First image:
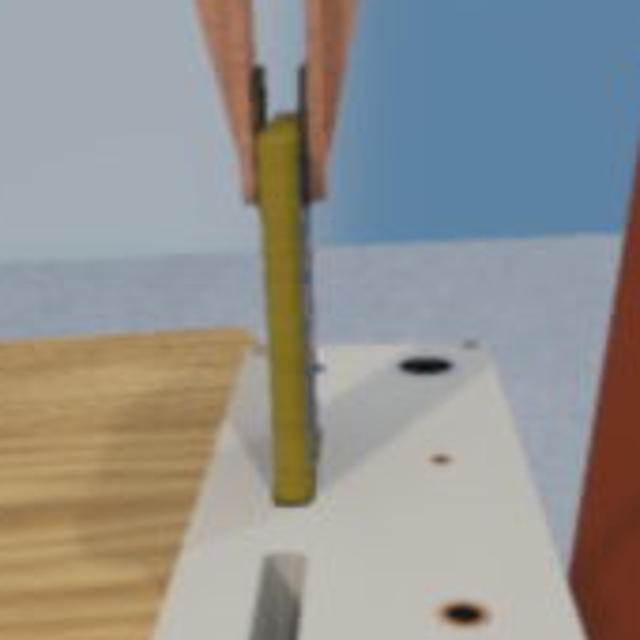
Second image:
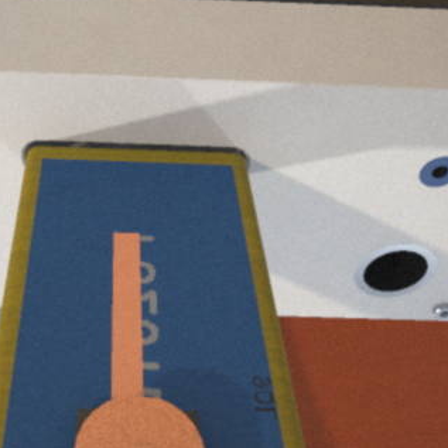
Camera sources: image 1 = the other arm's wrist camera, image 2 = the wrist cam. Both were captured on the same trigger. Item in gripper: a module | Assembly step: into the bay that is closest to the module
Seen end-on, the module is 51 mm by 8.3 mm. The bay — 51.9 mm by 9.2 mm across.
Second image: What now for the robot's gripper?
It's lined up and straight, so slide it straight in.

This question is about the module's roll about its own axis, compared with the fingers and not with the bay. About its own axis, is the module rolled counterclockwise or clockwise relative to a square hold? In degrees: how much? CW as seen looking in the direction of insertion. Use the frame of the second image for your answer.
0 deg
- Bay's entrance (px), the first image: [298, 461]
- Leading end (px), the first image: [298, 461]
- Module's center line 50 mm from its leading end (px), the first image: [289, 270]
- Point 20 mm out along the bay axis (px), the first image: [295, 388]
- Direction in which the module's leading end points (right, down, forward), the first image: [0.08, 0.92, 0.38]
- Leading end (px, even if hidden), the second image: [136, 161]
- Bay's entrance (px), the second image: [136, 161]
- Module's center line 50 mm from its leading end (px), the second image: [140, 341]
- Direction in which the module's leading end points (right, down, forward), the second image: [0.00, -0.64, 0.77]
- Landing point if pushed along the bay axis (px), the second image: [136, 161]
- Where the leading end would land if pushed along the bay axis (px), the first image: [298, 461]

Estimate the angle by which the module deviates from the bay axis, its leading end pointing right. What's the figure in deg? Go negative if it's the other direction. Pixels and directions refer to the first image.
0
